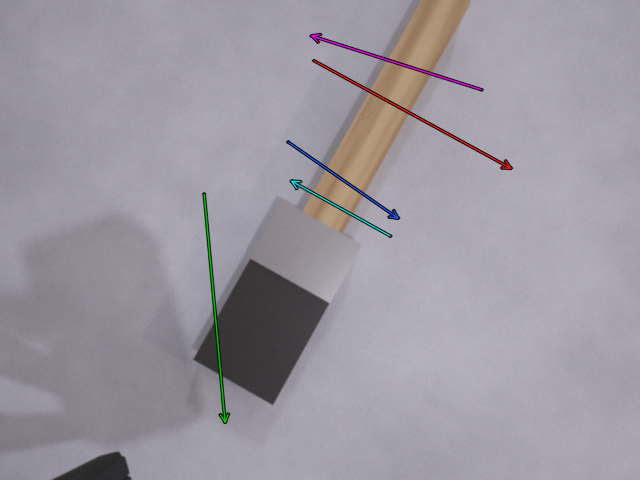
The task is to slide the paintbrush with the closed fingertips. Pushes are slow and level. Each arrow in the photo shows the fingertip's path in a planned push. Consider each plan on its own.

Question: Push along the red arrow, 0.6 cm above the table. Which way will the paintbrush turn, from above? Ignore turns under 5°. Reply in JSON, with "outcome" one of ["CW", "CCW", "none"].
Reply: {"outcome": "CW"}

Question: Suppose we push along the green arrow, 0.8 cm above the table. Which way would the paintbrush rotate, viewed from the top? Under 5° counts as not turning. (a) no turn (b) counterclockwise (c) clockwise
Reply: b

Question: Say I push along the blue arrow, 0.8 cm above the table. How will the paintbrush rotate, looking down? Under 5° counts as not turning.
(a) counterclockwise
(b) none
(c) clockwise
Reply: c
